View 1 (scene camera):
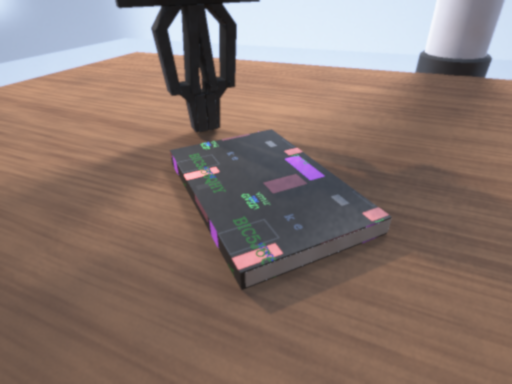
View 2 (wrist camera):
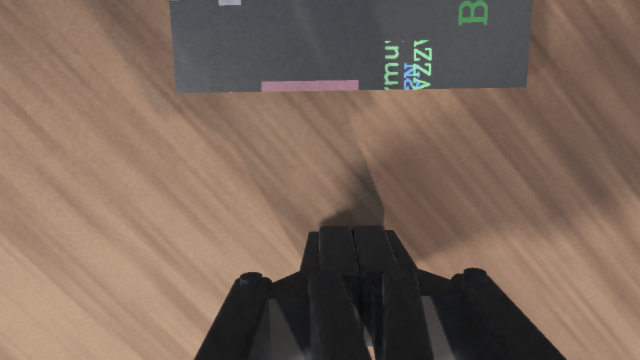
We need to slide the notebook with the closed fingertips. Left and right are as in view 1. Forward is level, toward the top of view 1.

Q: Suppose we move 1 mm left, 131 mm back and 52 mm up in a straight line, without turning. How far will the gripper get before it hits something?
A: All the way
